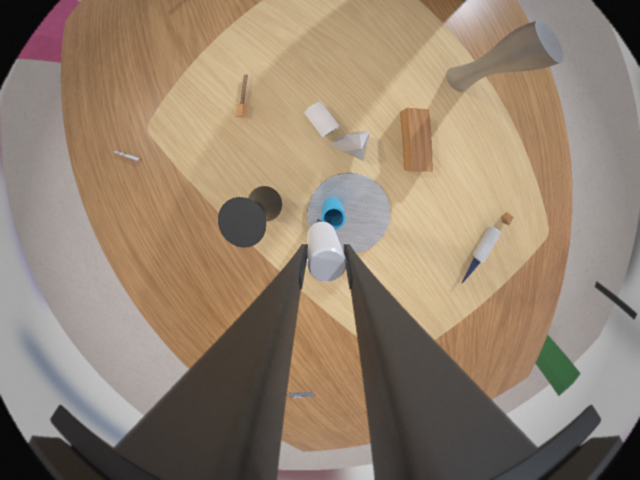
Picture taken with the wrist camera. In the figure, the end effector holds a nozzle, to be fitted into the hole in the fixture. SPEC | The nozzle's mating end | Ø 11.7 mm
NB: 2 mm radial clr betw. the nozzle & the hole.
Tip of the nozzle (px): (318, 219)
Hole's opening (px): (333, 218)
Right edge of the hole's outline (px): (343, 218)
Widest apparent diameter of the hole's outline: 20 px
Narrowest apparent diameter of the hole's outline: 19 px
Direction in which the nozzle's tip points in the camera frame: [-0.08, -0.36, 0.93]
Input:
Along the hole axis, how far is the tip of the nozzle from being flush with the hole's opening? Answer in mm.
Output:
Can't tell exactly from this far: probably 0 to 3 mm. A closer look would settle it.
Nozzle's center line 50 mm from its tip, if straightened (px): (315, 243)
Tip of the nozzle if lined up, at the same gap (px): (333, 218)
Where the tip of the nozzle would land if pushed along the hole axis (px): (318, 219)
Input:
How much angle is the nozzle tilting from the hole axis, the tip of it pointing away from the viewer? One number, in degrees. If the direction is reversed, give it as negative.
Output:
0
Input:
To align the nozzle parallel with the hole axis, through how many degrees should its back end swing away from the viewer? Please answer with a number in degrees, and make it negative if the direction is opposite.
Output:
0
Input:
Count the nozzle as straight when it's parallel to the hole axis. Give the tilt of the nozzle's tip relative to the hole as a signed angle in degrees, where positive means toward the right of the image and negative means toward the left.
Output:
-5°
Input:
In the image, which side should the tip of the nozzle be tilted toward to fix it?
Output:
Right
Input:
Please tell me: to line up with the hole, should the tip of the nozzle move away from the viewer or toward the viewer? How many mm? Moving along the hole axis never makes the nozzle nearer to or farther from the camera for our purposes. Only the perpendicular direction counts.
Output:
Toward, 1 mm
